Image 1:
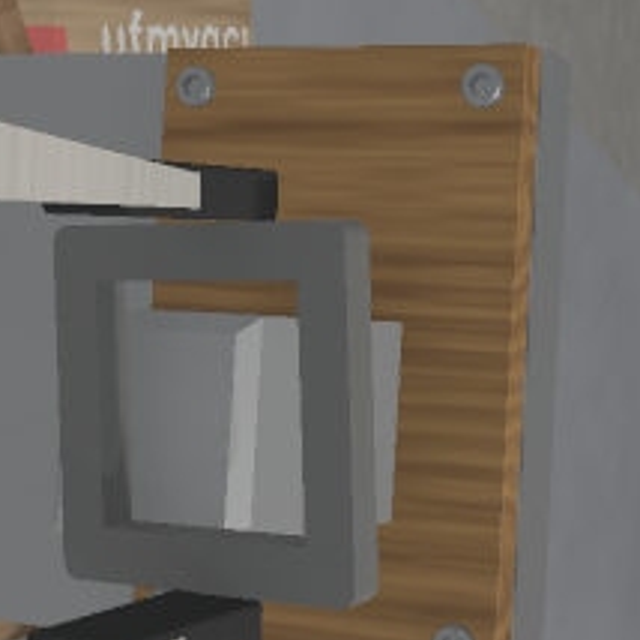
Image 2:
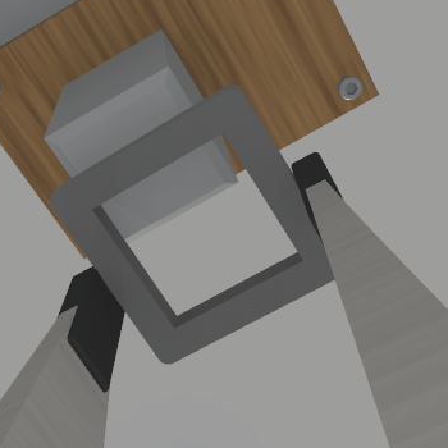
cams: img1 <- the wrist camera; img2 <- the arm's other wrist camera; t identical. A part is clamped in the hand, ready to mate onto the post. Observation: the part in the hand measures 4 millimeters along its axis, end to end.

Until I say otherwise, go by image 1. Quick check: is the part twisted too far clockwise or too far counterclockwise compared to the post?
counterclockwise

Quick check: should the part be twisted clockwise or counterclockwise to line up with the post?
clockwise

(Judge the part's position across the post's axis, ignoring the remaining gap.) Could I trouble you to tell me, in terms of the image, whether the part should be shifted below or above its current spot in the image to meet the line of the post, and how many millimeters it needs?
Below, 1.9 mm

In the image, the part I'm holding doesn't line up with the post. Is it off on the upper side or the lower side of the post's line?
upper

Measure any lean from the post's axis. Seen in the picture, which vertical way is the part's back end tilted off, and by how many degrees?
Down, 4.7°

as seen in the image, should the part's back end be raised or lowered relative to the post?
it should be raised.

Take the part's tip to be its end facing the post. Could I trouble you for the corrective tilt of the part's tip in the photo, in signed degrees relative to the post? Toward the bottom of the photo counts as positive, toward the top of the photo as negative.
+4.7°

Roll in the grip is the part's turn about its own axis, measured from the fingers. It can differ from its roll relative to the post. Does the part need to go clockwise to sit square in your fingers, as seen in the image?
Yes

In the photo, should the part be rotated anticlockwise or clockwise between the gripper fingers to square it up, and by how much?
It should be rotated 2.8° clockwise between the fingers.

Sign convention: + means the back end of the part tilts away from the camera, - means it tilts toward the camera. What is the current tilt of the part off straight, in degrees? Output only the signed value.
+8.4

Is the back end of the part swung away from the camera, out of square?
Yes

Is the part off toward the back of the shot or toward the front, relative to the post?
Toward the front
